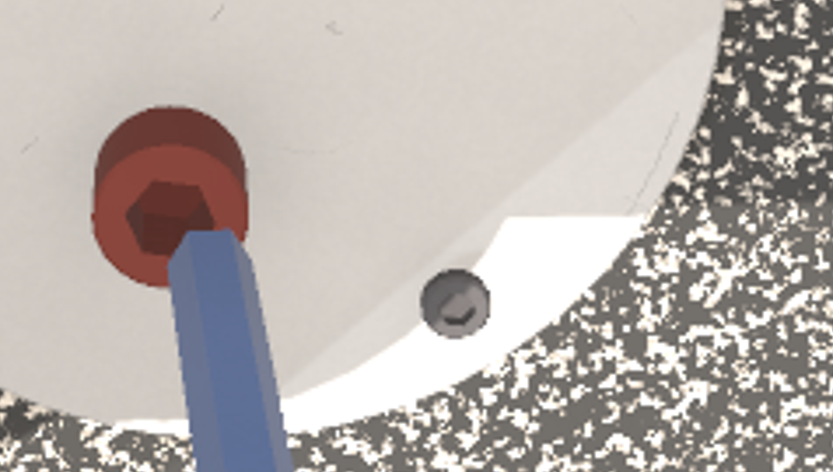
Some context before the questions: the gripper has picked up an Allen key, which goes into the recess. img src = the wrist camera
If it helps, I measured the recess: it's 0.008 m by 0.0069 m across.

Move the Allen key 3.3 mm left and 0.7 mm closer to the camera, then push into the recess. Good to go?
No. Swing the Allen key's back end 4 degrees left and 4 degrees closer to the camera, pivoting on its tip. Twist it 9 degrees clockwise, as seen from its back end. Then make that move, and guide it straight in.
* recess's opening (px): (170, 219)
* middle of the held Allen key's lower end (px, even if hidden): (209, 260)
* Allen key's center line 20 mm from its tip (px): (230, 385)
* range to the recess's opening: 22.3 cm
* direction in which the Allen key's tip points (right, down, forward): [-0.12, -0.42, 0.90]
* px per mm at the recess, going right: 11.6
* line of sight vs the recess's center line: 24 degrees
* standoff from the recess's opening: 7.1 mm
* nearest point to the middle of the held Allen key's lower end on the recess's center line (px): (170, 254)
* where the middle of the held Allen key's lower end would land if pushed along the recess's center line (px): (208, 226)
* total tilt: 6 degrees
